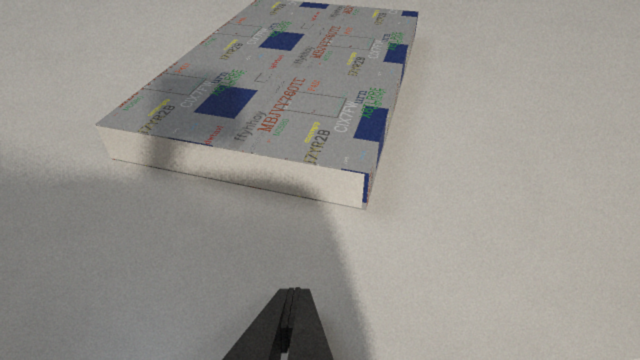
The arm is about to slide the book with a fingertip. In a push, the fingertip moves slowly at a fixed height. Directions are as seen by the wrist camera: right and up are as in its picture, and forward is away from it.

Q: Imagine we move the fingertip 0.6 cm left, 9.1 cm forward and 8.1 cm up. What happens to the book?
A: It slides along with almost no turn.

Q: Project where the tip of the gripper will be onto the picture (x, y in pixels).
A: [295, 107]

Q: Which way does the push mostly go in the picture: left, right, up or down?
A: up

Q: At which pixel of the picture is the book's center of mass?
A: [295, 71]

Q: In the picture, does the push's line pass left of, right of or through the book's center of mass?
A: Through it
